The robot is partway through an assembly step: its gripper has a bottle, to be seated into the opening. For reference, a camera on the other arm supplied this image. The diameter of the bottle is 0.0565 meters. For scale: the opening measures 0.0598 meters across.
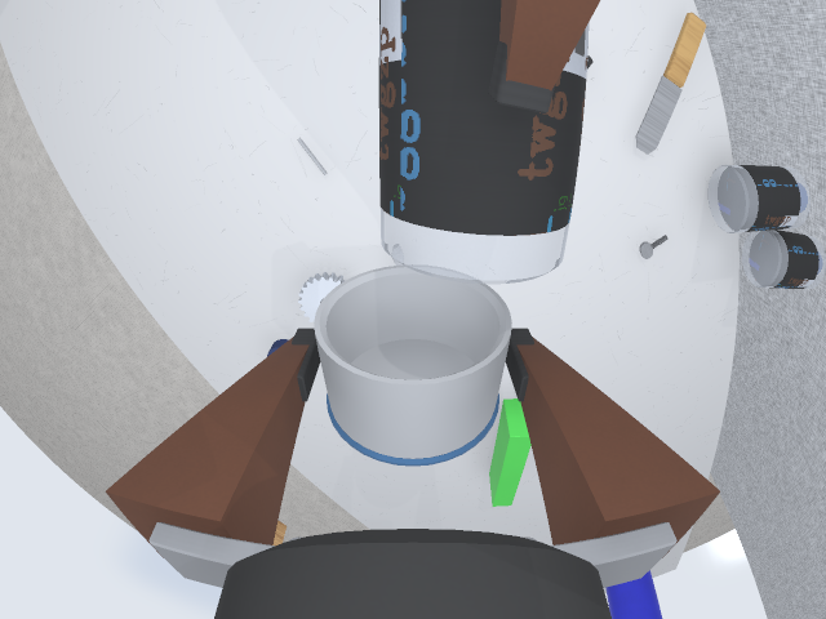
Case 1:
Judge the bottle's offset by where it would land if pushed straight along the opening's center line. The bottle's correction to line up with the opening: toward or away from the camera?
Toward
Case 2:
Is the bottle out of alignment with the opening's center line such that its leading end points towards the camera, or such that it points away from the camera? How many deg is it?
towards, 5°
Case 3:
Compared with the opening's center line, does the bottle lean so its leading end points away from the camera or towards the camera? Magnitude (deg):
towards, 5°
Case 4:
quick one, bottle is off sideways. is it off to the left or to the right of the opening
to the right
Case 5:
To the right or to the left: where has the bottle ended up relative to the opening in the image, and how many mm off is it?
To the right, 18.3 mm
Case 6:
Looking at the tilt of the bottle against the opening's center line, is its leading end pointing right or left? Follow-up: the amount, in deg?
0°
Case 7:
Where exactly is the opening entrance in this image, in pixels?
(412, 312)
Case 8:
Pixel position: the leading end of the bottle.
(472, 246)
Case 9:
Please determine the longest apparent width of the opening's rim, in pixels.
175 px
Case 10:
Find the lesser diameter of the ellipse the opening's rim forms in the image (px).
105 px
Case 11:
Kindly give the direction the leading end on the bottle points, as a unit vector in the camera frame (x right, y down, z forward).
[-0.01, 0.86, 0.51]
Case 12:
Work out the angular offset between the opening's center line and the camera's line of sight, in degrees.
54°
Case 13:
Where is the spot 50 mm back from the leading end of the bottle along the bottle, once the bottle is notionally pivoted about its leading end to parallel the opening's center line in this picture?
(482, 81)
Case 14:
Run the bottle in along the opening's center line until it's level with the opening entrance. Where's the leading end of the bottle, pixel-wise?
(466, 311)
